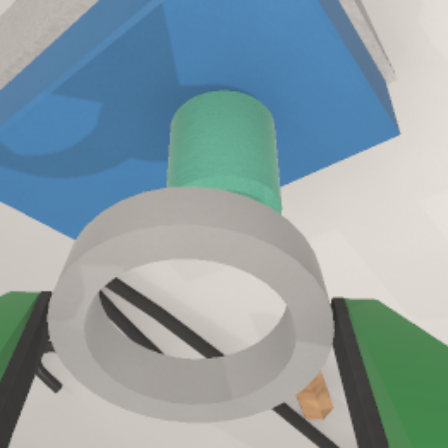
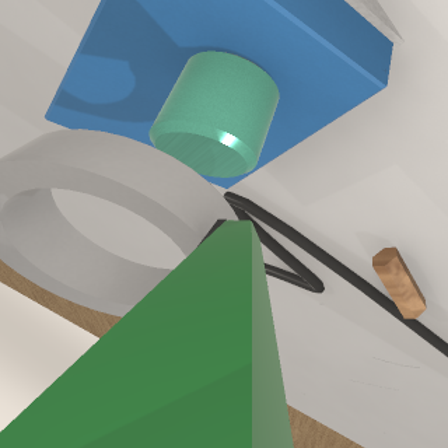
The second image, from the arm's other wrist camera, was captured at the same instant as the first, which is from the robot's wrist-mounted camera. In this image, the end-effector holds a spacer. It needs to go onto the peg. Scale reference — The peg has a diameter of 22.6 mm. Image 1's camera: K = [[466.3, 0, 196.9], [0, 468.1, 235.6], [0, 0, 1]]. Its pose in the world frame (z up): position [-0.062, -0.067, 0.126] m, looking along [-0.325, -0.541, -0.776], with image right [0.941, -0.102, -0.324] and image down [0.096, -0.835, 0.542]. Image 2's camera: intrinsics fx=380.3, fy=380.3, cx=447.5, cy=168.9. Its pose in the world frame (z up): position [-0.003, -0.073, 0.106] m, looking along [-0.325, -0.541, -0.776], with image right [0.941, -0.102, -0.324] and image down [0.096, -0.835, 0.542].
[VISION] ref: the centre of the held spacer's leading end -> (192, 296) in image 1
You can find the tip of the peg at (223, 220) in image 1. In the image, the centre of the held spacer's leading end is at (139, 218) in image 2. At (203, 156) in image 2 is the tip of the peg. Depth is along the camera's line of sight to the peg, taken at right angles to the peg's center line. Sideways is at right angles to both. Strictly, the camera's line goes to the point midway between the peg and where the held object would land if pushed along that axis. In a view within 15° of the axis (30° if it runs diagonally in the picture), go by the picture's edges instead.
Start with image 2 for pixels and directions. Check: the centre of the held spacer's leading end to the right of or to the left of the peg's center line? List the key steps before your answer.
Leading end at (139, 218), peg at (203, 156)
Gap along the axis ≈ 17.2 mm
Pushed straight on, it lands at (173, 149)
Its miss has a component of 30.4 px to the left
Scale that way ≈ 5.15 px/mm
Offset = 30.4 / 5.15 = 5.9 mm
Answer: left
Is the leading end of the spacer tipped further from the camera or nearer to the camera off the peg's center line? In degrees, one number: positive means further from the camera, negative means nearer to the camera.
16
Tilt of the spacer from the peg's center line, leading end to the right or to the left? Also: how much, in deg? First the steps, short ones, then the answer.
Leading end at (139, 218)
10 mm back along its center line: (101, 256)
If it were straight, that would be at (115, 266)
The difference has a component of 17.3 px to the left
At about 6.77 px/mm, that's 17.3 / 6.77 = 2.6 mm
Its back end leans asin(2.6 / 10) = 15° that way, so its leading end points to the right
Answer: right, 15°
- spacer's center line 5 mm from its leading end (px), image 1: (191, 318)
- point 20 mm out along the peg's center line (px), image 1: (223, 319)
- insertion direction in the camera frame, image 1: [0.02, -0.85, 0.53]
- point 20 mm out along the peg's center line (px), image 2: (167, 237)
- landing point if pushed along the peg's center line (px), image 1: (195, 211)
